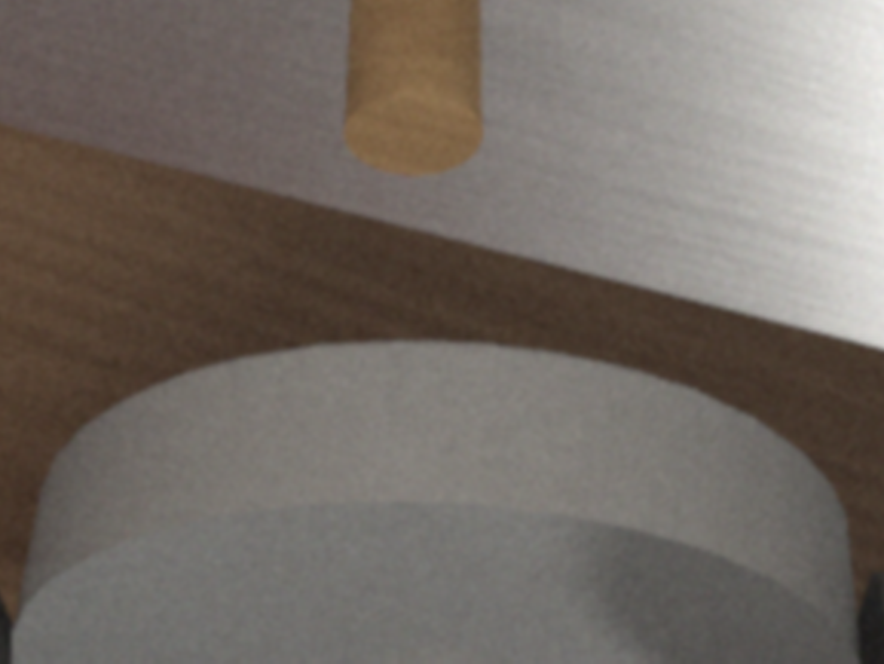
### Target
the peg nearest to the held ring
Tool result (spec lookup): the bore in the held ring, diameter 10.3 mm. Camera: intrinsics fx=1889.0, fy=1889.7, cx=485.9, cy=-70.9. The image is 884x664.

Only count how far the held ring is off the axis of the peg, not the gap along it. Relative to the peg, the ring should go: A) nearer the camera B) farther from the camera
B
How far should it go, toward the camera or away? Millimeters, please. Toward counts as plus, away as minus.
-1.1 mm
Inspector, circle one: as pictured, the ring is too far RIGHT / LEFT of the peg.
Right
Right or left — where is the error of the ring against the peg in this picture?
Right
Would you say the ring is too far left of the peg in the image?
No
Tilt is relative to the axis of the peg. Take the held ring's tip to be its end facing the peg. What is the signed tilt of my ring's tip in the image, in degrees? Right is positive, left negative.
3°
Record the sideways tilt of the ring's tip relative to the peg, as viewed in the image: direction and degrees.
Right, 3°
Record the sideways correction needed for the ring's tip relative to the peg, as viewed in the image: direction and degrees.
Left, 3°
